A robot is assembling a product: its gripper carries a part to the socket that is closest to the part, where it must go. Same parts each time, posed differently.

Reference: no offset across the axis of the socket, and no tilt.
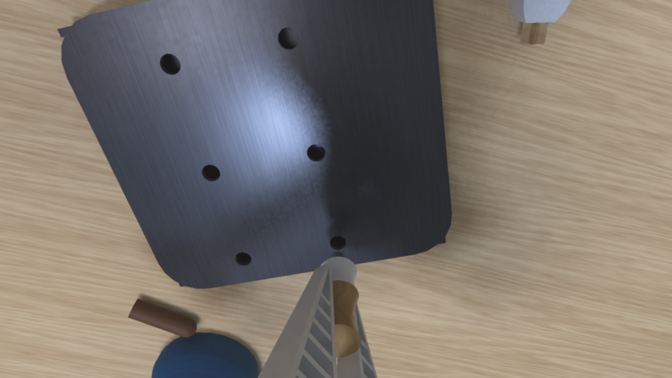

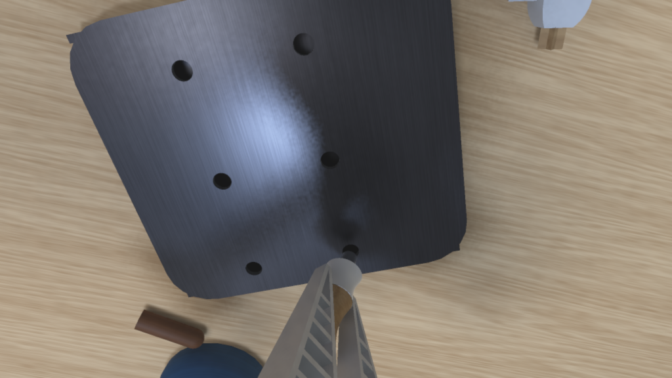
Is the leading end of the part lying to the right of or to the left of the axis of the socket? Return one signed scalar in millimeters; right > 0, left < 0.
-0.6

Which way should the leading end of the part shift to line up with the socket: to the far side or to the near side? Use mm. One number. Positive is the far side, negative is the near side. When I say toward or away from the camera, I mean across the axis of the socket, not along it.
+2.6

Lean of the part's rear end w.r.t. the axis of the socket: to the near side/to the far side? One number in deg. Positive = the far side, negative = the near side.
+5

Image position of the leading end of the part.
[349, 256]

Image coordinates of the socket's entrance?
[350, 251]

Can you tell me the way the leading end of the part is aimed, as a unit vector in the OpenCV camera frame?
[0.29, -0.52, 0.81]

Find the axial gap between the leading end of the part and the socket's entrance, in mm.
7.7
